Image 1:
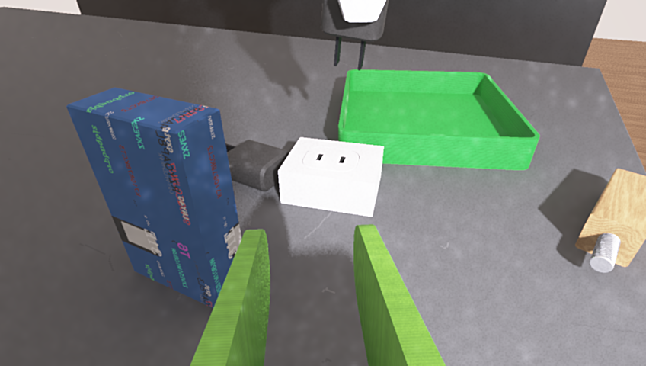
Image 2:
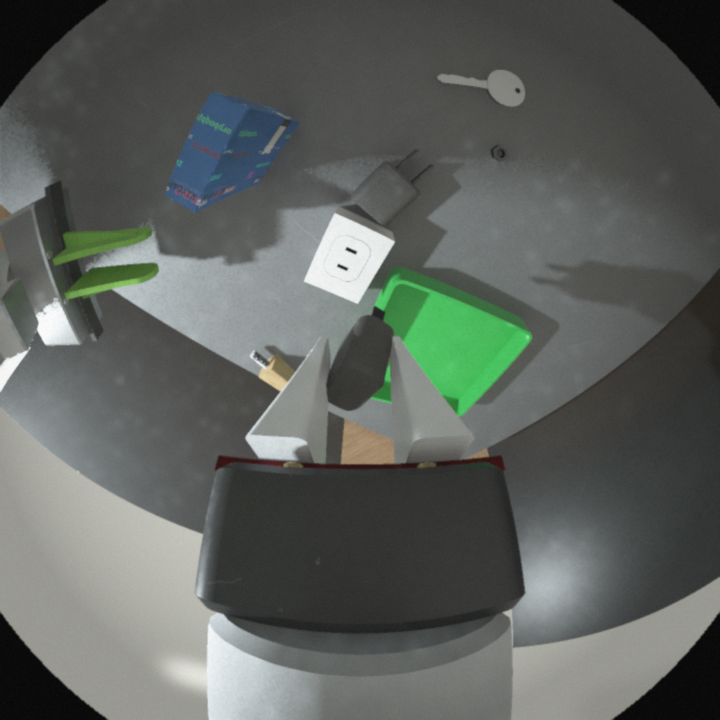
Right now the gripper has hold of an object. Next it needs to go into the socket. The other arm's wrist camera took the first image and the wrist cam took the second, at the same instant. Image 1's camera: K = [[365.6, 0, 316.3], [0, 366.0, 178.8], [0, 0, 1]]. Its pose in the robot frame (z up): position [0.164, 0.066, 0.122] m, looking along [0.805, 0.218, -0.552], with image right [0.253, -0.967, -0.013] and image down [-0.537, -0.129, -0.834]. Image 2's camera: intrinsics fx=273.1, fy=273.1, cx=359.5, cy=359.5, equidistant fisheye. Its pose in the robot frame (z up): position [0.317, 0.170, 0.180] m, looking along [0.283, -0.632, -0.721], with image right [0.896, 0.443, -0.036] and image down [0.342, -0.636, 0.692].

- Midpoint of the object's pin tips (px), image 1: [348, 66]
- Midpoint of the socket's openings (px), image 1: [330, 158]
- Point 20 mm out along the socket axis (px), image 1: [331, 125]
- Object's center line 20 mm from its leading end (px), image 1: [352, 27]
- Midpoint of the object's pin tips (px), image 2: [373, 317]
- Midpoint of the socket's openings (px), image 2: [346, 259]
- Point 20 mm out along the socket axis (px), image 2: [344, 272]
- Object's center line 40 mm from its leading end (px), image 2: [354, 375]
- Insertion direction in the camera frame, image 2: [0.04, -0.69, 0.72]
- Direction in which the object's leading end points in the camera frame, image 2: [0.22, -0.69, 0.69]
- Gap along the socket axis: 45 mm
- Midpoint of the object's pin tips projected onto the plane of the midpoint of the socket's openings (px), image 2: [372, 277]
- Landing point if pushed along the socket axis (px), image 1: [345, 142]
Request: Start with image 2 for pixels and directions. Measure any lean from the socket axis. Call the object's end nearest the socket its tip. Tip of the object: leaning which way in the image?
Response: Right
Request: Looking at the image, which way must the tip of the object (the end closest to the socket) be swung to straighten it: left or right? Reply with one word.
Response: left
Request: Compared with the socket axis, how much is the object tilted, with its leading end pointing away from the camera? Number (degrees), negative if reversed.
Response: -2
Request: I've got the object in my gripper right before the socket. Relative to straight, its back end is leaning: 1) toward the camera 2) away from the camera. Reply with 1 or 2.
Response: 2
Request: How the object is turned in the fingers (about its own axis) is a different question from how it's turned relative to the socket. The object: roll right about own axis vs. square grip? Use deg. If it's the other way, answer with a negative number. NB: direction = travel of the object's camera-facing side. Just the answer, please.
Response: 29
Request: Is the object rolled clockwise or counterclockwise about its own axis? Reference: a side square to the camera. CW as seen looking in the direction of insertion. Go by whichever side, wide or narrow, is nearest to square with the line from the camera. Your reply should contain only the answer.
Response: Clockwise
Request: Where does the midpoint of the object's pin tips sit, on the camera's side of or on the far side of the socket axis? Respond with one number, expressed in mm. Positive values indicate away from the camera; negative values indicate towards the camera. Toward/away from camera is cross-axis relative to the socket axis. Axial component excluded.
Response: 12
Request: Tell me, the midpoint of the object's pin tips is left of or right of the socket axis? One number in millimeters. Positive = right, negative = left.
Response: 17
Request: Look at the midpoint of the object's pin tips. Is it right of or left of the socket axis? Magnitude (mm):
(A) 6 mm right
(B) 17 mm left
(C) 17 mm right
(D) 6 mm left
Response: C
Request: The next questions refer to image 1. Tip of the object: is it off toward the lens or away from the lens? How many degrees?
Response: Away from the lens, 10°
